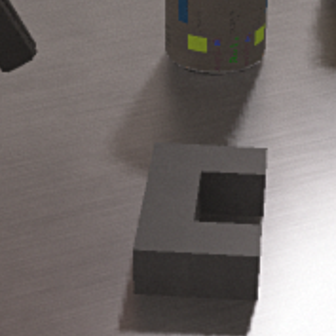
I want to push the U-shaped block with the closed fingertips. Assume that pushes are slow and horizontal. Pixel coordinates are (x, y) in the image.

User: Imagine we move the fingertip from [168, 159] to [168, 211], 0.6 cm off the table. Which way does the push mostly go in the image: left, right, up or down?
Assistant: down

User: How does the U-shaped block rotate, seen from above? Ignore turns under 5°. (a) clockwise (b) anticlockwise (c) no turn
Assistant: b
